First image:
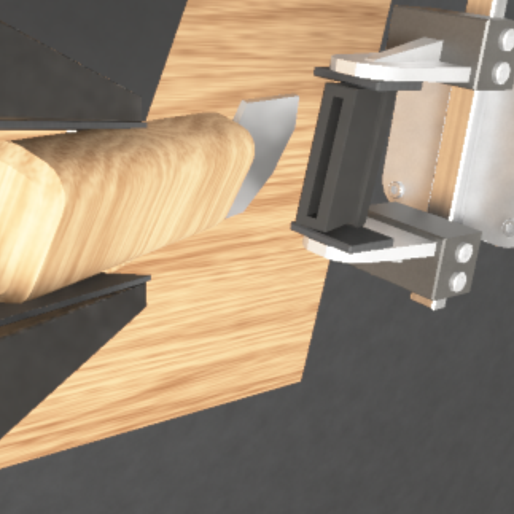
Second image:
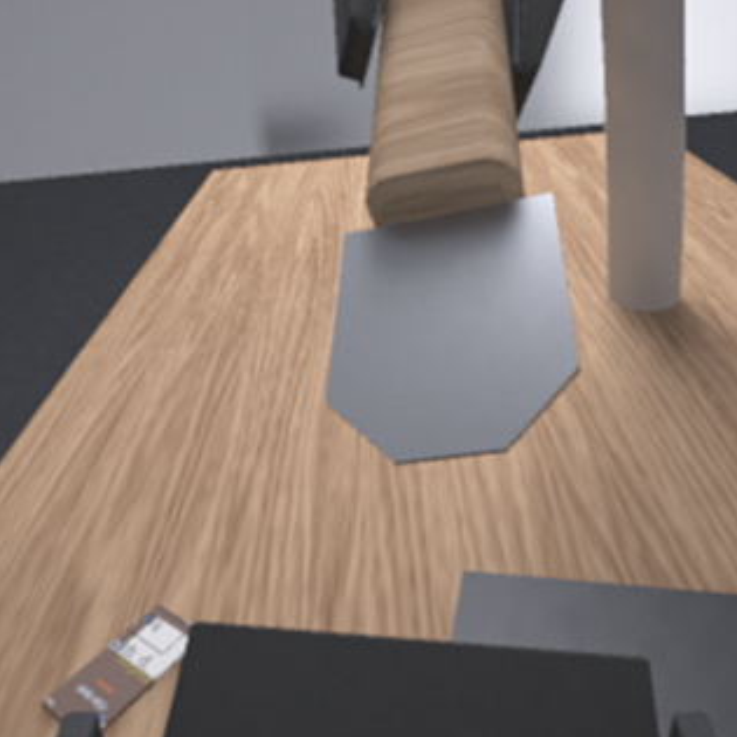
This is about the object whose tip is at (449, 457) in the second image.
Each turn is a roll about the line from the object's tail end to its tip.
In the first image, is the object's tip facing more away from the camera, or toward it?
away
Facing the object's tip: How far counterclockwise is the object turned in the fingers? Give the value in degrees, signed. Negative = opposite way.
+30
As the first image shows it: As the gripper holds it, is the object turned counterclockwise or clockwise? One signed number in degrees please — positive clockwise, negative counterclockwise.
+30
